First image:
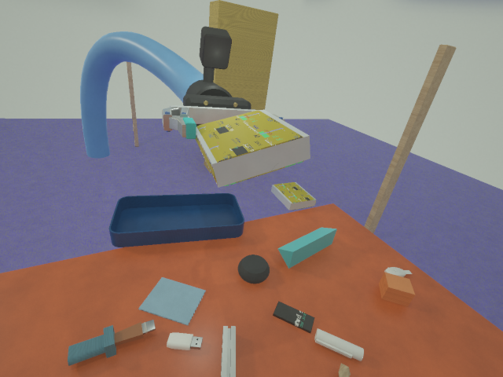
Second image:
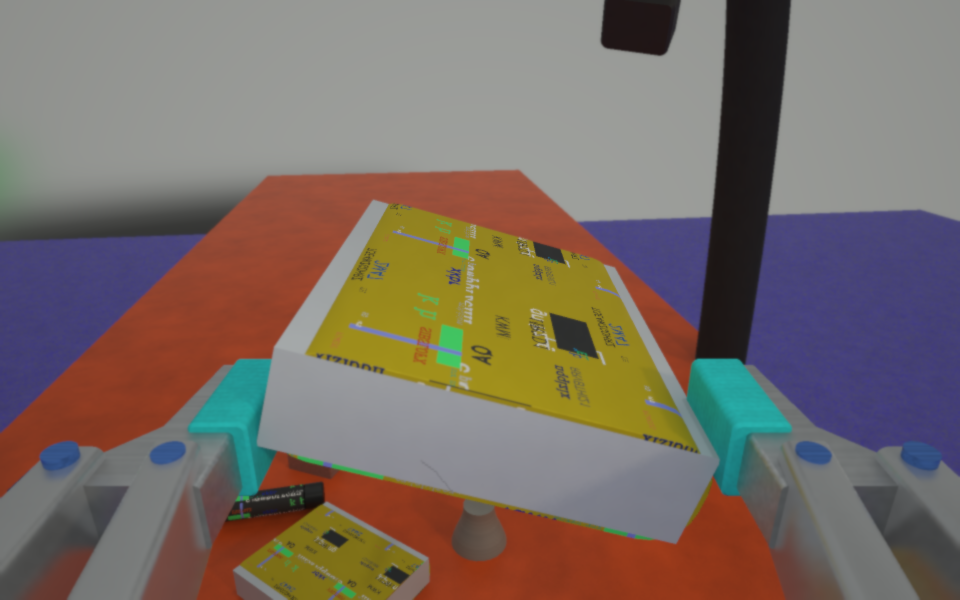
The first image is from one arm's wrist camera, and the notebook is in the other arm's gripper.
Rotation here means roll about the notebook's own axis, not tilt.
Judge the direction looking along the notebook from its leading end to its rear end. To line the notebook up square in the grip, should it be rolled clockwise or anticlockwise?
Clockwise

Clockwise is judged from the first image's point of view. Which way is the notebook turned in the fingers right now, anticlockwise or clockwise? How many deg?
Anticlockwise, 16 degrees

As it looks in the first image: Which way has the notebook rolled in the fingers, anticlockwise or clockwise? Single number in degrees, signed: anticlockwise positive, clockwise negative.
+16

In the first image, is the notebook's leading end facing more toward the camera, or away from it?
Toward

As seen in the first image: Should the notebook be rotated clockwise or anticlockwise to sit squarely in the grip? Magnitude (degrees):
Clockwise, 16 degrees
